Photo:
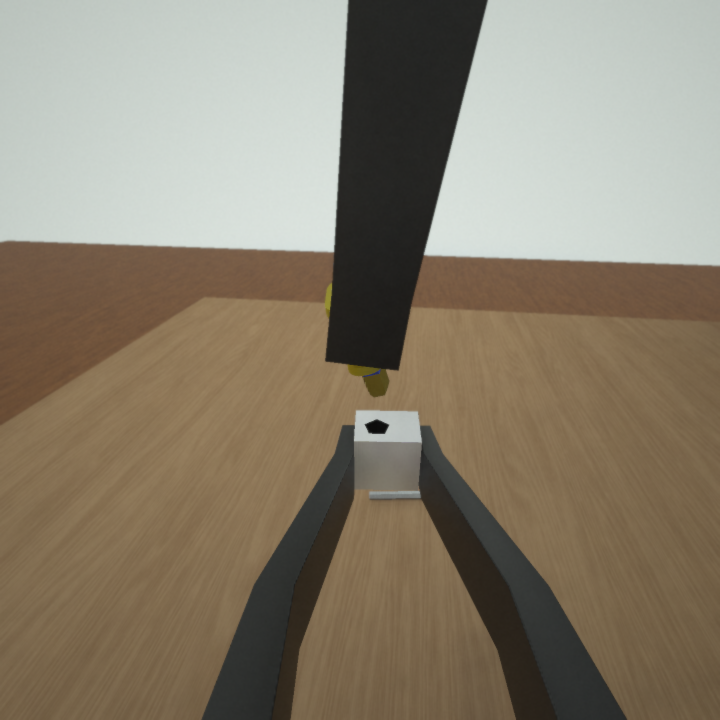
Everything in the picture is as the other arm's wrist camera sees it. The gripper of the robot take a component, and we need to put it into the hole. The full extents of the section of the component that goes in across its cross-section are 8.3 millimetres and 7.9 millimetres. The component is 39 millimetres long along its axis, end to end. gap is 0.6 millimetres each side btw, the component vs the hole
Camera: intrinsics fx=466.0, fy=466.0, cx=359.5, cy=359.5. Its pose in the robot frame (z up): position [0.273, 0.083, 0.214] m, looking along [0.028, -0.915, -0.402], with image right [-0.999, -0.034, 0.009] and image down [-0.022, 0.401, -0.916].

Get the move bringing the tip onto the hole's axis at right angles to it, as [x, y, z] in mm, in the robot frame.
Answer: [0.5, -12.1, 1.2]
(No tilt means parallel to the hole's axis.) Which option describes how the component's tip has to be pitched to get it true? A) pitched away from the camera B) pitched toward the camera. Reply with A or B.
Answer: B
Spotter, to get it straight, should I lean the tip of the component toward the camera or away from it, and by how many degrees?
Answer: Toward the camera, 9.7°
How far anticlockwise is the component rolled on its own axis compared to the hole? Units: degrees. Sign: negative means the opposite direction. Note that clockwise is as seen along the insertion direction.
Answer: 0.0
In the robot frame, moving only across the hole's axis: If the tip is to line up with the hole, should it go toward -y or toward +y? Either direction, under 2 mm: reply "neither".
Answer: -y
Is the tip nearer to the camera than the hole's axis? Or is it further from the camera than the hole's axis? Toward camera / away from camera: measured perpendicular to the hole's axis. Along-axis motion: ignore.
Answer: nearer
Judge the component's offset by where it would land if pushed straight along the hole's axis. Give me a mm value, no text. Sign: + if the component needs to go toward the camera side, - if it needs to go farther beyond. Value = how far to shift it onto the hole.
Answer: -12.2
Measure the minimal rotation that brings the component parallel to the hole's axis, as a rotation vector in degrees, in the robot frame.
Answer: [9, -16, 2]
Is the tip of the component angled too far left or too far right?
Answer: Too far right
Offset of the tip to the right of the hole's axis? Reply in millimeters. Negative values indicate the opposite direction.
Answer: 0.6
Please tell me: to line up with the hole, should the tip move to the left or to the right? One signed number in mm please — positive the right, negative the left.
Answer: -0.6
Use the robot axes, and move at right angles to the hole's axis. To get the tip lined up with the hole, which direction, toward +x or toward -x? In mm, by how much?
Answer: +x, 0.5 mm
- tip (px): (379, 391)
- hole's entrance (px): (376, 427)
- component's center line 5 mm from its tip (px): (375, 380)
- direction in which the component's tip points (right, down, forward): [0.28, 0.75, 0.60]
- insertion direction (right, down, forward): [0.00, 0.87, 0.49]
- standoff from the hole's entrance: 24.3 mm
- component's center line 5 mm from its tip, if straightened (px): (379, 378)
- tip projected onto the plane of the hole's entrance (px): (378, 448)
